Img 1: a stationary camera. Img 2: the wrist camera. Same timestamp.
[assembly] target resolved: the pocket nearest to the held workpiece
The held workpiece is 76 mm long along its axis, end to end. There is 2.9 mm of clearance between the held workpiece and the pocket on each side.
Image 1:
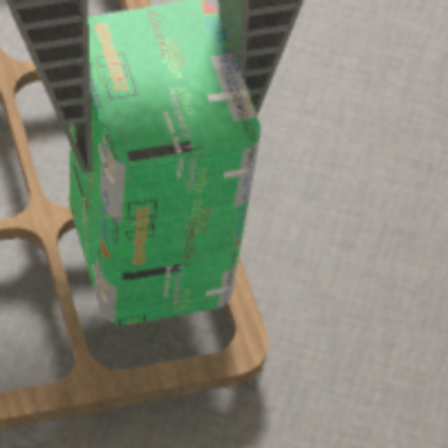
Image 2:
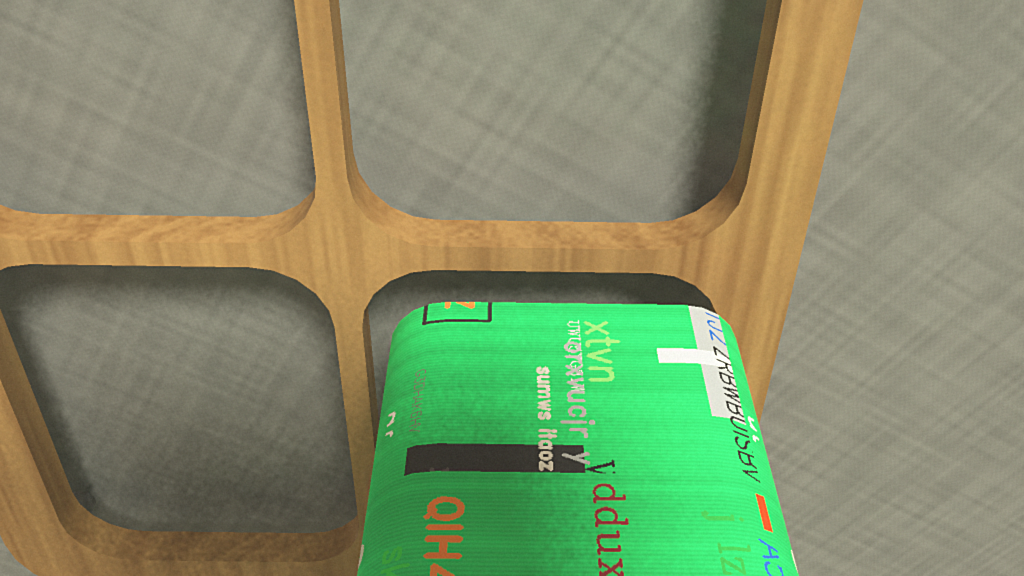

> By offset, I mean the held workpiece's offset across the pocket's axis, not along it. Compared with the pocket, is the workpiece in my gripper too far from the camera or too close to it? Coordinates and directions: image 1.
It's too far from the camera.
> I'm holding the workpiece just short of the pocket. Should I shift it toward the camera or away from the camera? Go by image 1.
I should shift it toward the camera.
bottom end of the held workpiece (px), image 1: [149, 245]
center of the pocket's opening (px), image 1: [145, 282]
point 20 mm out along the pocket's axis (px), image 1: [148, 245]
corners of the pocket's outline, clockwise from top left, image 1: [50, 220], [192, 196], [244, 347], [95, 375]
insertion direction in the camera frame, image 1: [-0.03, 0.47, 0.88]
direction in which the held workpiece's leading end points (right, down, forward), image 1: [-0.03, 0.47, 0.88]
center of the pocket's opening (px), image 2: [535, 437]
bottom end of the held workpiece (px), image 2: [555, 462]
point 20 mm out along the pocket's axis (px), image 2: [537, 543]
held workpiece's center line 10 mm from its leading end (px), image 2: [558, 518]
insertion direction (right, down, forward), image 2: [0.00, -0.62, 0.78]
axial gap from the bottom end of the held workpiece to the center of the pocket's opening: 10.9 mm
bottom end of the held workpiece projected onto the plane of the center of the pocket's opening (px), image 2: [553, 407]
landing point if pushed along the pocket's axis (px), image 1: [147, 266]
